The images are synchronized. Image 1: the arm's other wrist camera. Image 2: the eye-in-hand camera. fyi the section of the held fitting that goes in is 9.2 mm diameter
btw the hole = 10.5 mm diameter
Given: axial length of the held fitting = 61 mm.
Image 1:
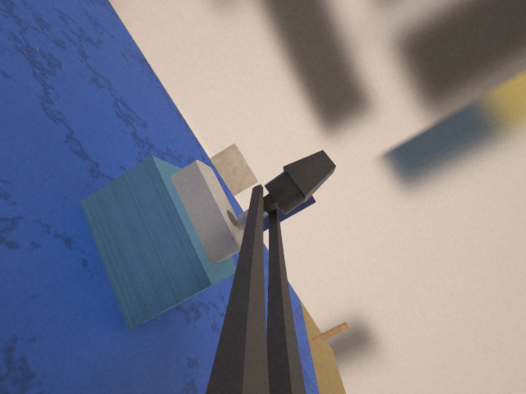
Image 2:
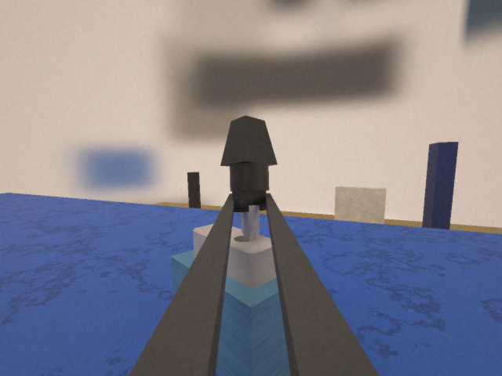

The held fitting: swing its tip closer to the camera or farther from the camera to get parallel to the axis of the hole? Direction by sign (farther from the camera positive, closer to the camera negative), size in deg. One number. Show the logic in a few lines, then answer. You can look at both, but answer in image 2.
If it were straight, the held fitting would be seen about 71° from end-on
It's seen about 80° from end-on
Its back end leans 80 - 71 = 9° farther from the camera, so its tip points closer to the camera
So: 9
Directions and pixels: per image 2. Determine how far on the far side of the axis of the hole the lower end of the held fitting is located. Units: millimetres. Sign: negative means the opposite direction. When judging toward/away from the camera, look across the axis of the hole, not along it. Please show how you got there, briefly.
Image 2: tip at [250, 240], hole at [243, 238]
Image 1: tip at [237, 226], hole at [232, 218]
Let g be the gap along the axis, d the offset away from image 2's camera, and s the offset to the right in image 2
s ≈ 3.8 mm
In image 2 it looks -0.8 mm out along the axis: 0.95 g + 0.32 d = -0.8
In image 1 it looks 5.4 mm across the axis (down is positive): -0.59 d + 0.8 s = 5.4
Solving: g = 0.5 mm, d = -4.0 mm
So: -4.0
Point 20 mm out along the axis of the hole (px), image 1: [263, 200]
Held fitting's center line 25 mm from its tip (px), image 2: [249, 191]
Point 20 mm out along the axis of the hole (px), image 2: [242, 201]
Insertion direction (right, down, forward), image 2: [0.01, 0.99, 0.14]
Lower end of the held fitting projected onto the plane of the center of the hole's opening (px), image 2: [251, 241]
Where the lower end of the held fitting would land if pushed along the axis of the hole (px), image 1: [236, 227]
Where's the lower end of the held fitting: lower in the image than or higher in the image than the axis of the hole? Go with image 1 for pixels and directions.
Lower
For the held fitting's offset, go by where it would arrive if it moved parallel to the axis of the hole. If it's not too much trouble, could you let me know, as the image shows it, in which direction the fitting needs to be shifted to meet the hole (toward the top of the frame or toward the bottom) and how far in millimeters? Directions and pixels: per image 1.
Toward the top of the frame, 5.4 mm
